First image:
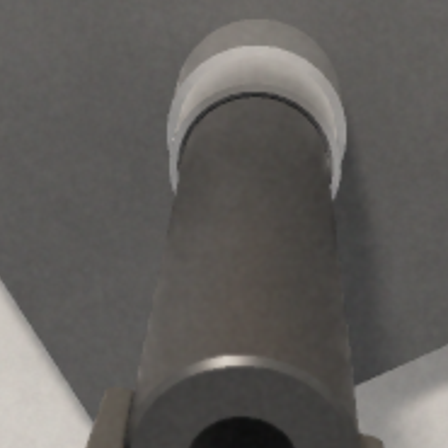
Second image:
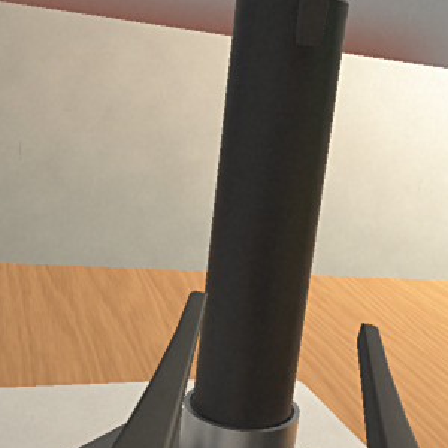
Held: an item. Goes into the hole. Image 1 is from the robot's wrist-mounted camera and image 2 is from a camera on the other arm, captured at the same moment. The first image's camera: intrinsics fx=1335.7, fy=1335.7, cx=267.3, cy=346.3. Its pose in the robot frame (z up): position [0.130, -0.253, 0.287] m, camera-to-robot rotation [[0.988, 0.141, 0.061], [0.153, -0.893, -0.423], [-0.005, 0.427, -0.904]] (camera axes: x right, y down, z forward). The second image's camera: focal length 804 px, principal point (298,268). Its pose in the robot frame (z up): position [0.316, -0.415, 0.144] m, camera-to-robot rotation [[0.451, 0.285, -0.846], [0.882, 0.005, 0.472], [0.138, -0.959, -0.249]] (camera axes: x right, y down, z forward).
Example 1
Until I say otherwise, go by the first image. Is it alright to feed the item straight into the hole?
Yes. It's lined up and straight, so guide it straight in.
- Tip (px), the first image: (255,168)
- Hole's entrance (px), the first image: (255,168)
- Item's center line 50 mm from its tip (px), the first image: (250,275)
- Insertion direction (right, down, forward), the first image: [0.01, -0.43, 0.90]
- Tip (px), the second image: (242,404)
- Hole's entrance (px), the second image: (242,404)
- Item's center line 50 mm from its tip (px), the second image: (265,221)
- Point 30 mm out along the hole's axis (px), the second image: (256,298)
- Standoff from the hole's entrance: 0.02 cm
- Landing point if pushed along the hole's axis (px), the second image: (242,404)
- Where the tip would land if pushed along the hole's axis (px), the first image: (255,168)

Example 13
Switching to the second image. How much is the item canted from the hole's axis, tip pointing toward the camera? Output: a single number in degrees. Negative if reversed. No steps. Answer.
0

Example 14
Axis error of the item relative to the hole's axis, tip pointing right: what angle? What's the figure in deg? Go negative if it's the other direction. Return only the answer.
0
